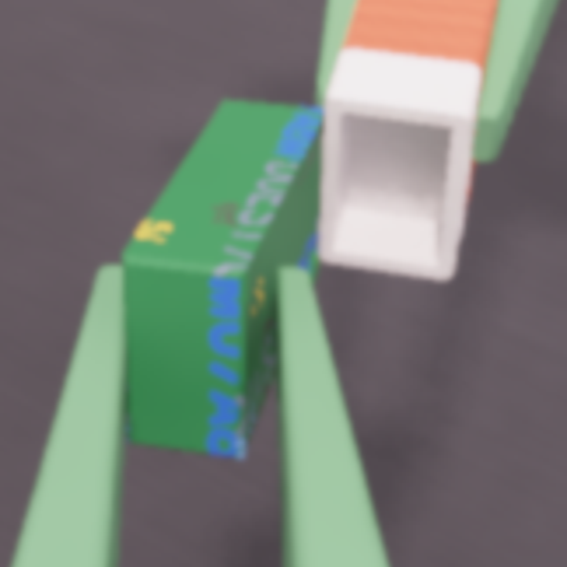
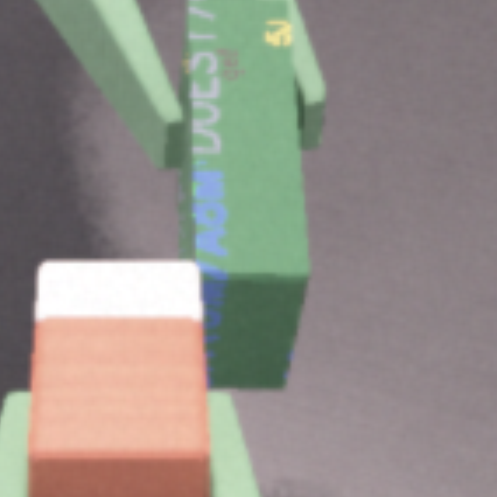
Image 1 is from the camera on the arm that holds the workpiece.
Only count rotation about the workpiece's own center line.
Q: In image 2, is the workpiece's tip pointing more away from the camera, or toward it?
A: toward
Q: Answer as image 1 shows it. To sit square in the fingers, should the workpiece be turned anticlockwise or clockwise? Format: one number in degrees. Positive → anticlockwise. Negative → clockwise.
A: 0
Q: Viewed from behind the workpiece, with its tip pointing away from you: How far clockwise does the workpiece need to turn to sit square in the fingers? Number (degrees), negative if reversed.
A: 0
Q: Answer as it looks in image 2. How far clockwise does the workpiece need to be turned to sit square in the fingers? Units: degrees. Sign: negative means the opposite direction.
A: 0
